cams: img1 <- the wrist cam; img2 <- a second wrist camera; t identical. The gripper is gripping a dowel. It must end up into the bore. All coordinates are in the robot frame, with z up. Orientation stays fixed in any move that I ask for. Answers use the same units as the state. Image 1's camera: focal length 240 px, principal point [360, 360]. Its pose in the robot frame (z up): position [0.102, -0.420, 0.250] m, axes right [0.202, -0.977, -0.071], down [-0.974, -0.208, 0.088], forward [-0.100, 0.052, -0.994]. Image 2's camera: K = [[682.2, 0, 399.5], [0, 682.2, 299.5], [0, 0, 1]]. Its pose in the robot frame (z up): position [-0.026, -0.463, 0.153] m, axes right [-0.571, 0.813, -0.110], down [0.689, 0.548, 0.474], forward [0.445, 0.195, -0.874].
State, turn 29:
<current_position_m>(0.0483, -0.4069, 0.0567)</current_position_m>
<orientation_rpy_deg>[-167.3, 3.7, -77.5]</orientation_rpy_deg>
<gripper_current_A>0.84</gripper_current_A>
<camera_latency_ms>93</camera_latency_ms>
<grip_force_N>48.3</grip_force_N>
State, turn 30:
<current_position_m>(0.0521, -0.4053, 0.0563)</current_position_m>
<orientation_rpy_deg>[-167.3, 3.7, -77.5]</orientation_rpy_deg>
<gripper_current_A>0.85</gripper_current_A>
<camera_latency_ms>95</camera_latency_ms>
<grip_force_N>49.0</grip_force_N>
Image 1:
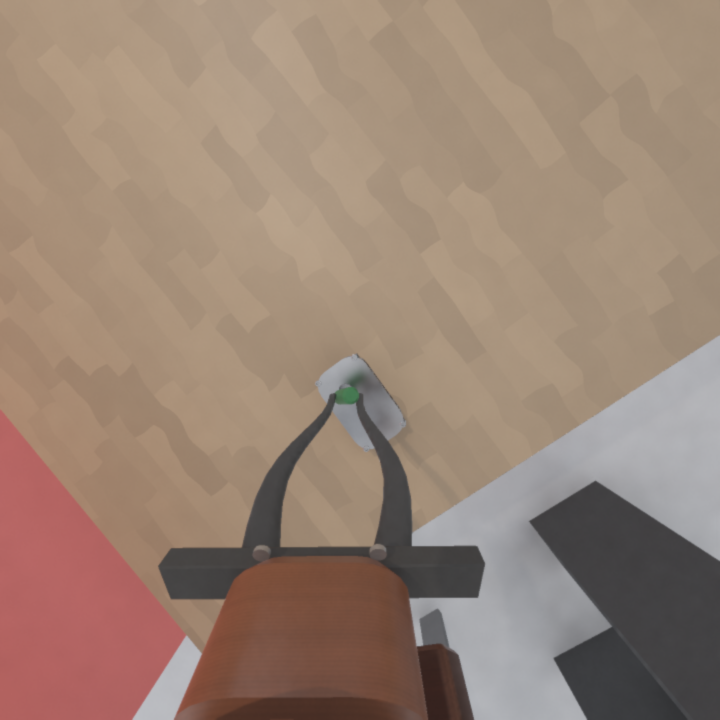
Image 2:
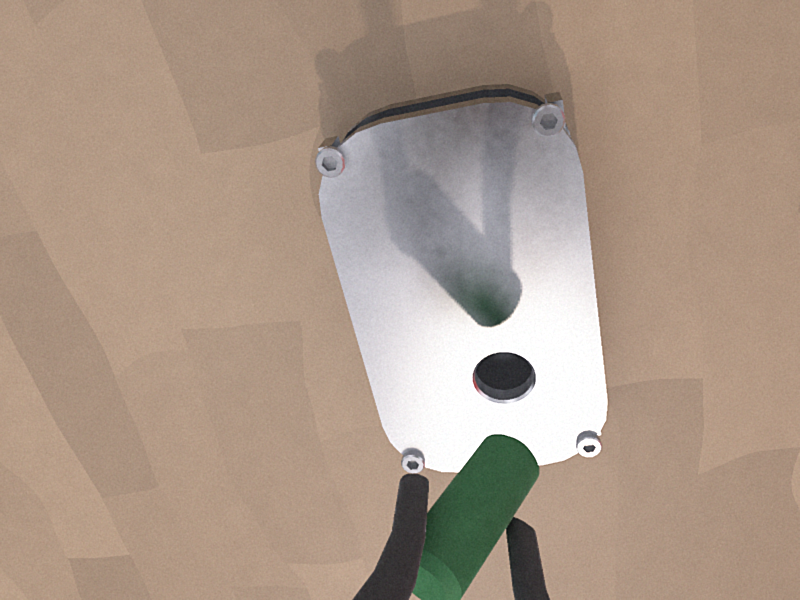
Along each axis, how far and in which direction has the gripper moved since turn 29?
(0.0038, 0.0016, -0.0004)
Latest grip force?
49.0 N
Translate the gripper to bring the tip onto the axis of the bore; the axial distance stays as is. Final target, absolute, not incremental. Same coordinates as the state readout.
(0.0522, -0.4070, 0.0563)
